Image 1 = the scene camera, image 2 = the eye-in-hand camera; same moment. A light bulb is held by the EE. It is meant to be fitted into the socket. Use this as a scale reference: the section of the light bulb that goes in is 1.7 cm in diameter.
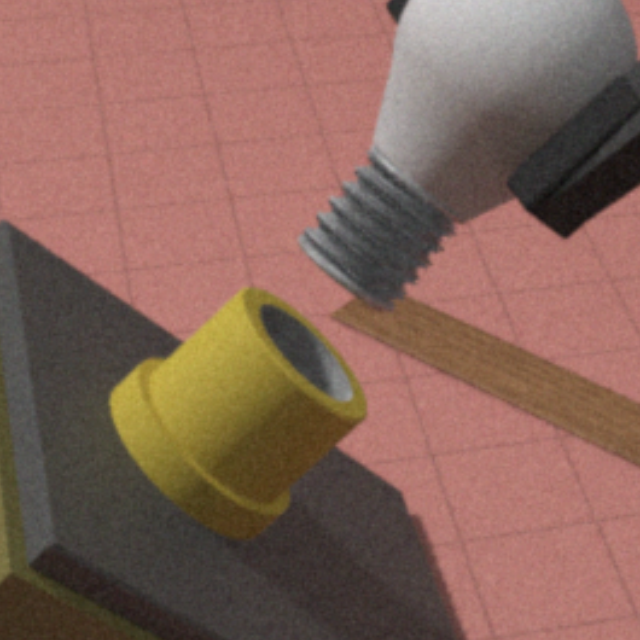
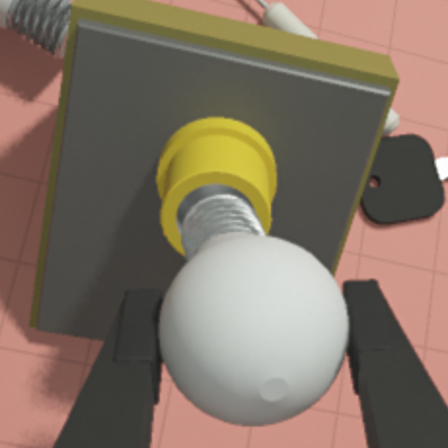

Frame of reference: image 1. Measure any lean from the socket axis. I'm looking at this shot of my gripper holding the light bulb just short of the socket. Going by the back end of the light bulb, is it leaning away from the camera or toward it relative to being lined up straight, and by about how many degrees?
Away from the camera, 6°
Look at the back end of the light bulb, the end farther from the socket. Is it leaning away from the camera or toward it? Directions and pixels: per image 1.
Away
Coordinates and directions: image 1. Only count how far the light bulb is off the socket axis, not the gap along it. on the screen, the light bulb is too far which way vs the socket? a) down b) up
b
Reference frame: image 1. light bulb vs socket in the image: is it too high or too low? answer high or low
high
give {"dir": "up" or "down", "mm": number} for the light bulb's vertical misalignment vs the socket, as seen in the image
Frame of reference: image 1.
{"dir": "up", "mm": 4.0}
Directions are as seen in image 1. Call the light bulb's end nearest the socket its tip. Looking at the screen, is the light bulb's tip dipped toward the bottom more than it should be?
Yes
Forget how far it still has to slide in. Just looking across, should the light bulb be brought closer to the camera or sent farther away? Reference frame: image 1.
farther away
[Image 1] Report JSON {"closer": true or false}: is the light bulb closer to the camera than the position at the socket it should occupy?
{"closer": true}
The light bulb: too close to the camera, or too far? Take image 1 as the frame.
Too close
